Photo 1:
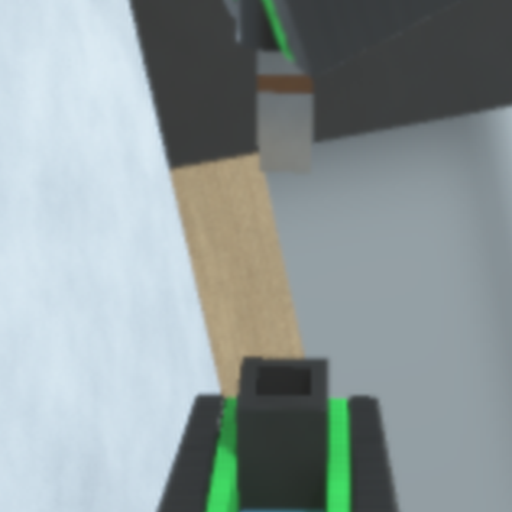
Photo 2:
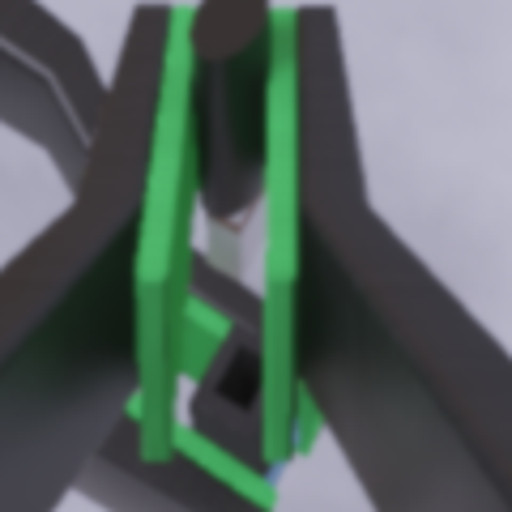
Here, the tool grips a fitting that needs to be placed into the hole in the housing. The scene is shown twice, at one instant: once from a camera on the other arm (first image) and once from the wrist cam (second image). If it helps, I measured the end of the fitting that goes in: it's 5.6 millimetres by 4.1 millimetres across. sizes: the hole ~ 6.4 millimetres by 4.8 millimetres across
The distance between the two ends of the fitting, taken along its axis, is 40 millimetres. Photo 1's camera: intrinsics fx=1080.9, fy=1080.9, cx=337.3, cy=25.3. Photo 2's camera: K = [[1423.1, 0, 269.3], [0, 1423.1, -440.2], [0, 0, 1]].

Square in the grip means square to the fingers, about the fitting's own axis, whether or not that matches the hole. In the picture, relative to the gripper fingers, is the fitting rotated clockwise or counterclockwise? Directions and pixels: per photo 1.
It's rotated clockwise.
